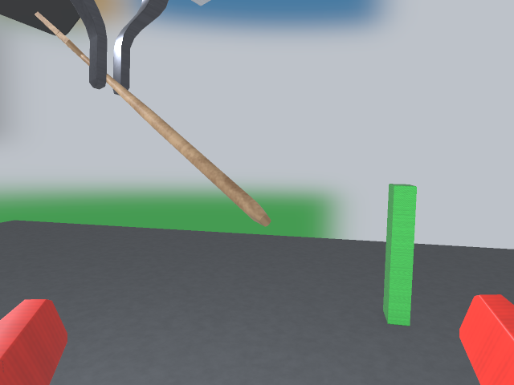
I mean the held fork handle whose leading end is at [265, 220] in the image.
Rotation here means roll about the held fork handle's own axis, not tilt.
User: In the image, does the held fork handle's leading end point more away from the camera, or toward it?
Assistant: Toward
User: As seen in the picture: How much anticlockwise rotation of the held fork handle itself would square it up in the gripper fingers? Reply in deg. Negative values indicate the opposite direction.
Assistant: +27
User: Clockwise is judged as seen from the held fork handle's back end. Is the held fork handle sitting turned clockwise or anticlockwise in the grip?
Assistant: Anticlockwise
